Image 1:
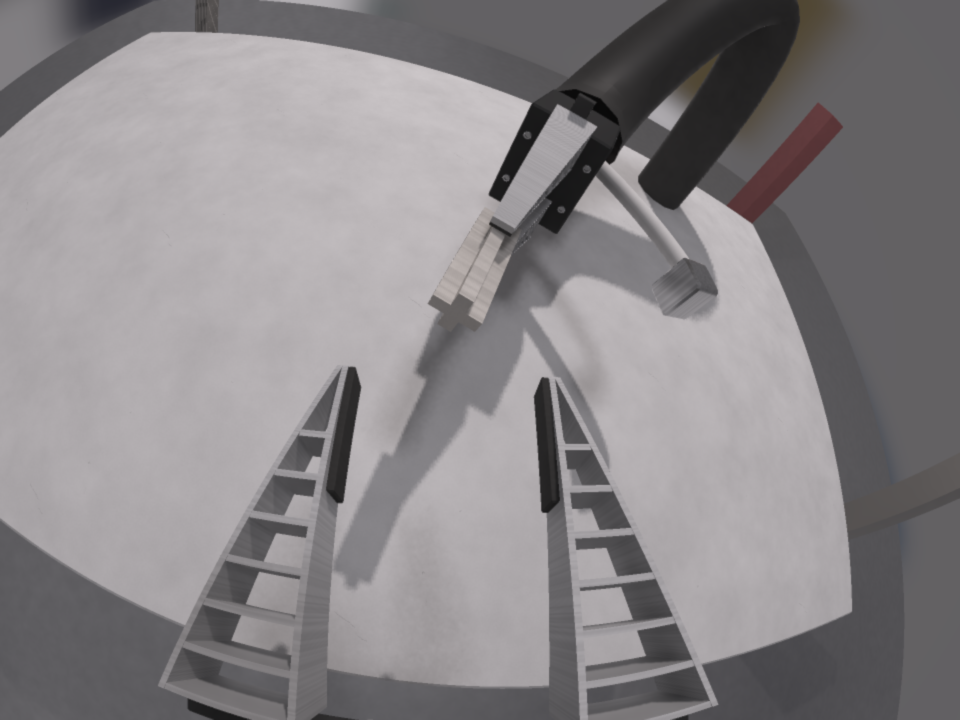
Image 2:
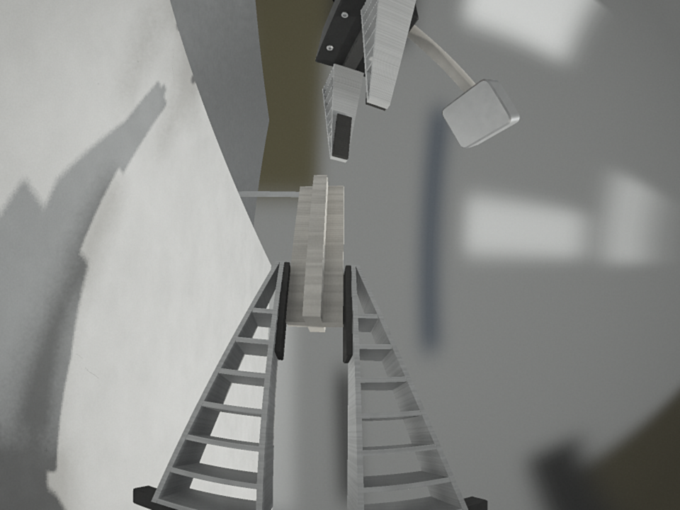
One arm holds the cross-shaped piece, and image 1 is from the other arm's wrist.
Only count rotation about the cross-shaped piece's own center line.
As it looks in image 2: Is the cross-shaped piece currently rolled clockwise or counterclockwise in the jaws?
Counterclockwise
